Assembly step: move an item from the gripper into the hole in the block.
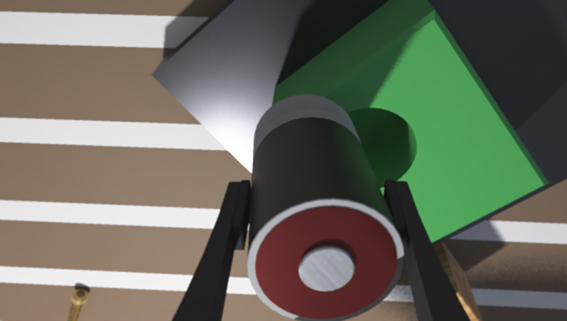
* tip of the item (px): (304, 142)
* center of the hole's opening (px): (367, 151)
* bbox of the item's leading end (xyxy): [253, 93, 355, 186]
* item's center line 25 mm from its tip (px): (311, 180)
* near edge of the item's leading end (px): (298, 94)
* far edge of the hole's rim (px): (369, 190)
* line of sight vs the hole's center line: 32.3°
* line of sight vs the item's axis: 25.5°
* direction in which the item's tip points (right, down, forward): [-0.03, -0.46, 0.89]
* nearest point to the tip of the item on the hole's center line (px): (370, 167)
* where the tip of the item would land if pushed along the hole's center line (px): (304, 127)
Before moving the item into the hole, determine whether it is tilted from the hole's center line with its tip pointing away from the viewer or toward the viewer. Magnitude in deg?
4.8° away
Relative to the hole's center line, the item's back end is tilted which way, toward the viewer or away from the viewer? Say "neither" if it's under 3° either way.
toward
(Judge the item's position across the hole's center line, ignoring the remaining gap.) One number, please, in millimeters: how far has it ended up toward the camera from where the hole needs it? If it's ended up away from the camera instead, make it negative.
+12 mm
